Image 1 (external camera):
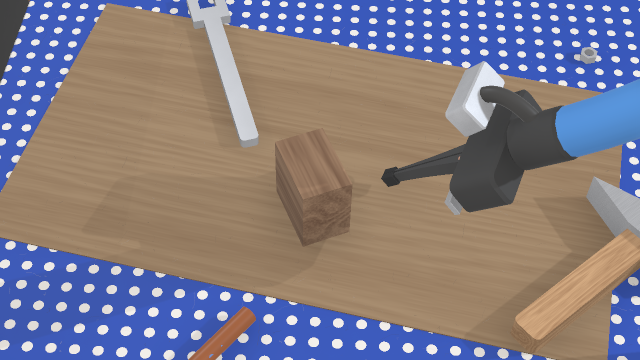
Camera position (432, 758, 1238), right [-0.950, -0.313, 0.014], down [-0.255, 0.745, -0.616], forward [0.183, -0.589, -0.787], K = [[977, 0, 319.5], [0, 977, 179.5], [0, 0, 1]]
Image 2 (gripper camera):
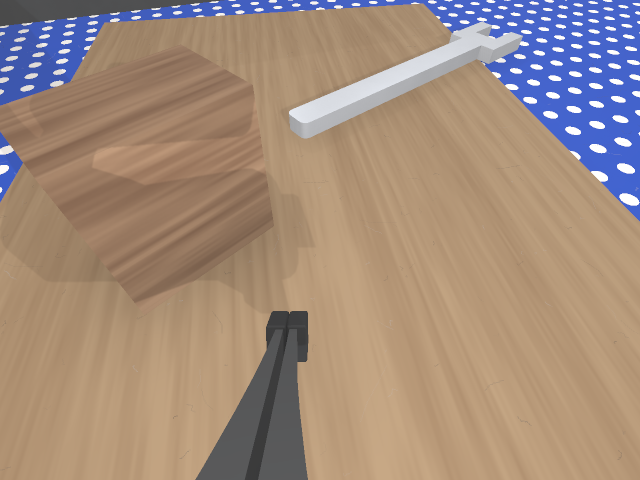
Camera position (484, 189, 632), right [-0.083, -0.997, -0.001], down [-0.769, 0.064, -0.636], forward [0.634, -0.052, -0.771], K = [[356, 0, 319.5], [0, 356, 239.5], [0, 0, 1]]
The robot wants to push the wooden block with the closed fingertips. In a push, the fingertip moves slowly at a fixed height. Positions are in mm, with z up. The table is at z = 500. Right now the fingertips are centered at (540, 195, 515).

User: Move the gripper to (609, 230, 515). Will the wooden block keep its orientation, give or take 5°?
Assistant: No

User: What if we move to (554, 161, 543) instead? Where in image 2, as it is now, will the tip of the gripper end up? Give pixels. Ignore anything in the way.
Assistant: (386, 240)

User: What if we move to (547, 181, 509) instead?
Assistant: (327, 315)

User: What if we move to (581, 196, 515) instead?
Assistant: (284, 238)

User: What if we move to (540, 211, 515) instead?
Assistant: (244, 330)
